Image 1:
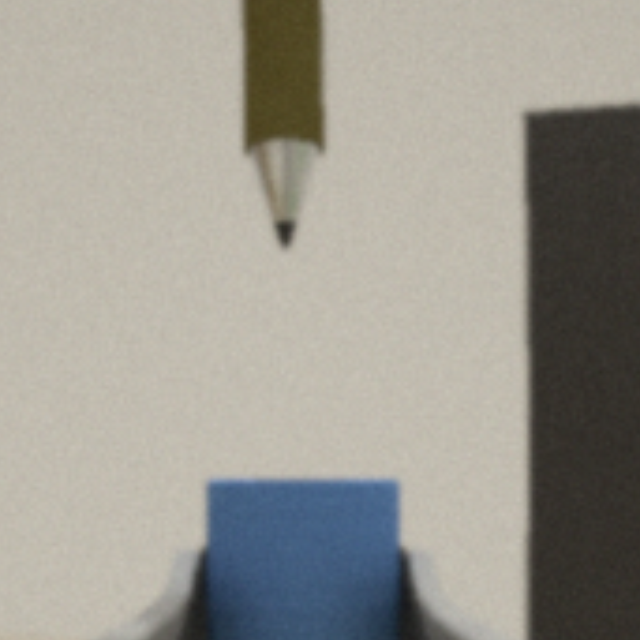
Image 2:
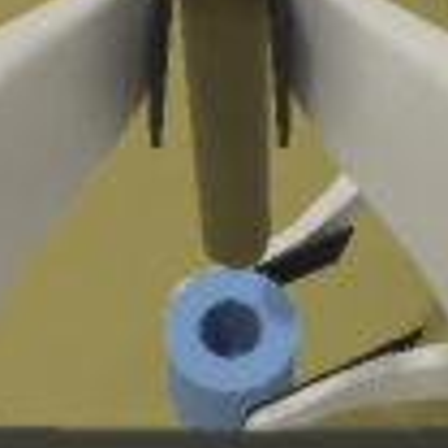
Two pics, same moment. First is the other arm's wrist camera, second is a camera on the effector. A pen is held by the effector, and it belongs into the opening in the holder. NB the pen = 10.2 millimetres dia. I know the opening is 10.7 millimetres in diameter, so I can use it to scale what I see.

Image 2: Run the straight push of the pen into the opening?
Not yet. Tilt the pen's back end 2.1° further from the camera, pivoting on its leading end. Move the pen 0.9 mm to the left and 1.9 mm further from the camera. Then slide it straight in.
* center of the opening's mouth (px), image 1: (303, 479)
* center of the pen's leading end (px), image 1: (285, 248)
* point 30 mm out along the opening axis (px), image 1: (303, 234)
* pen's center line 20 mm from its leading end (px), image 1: (283, 94)
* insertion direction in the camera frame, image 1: [0.00, 1.00, 0.06]
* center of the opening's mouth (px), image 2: (230, 327)
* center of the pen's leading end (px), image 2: (237, 270)
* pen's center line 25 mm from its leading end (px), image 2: (234, 202)
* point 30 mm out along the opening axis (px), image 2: (232, 253)
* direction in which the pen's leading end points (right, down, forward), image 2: [0.03, 0.58, 0.81]
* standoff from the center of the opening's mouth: 28.2 mm
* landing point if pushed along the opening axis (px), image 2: (236, 338)
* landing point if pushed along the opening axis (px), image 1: (285, 479)
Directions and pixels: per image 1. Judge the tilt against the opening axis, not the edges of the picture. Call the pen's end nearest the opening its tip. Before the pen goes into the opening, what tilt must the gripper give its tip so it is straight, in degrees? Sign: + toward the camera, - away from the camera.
-2.6°
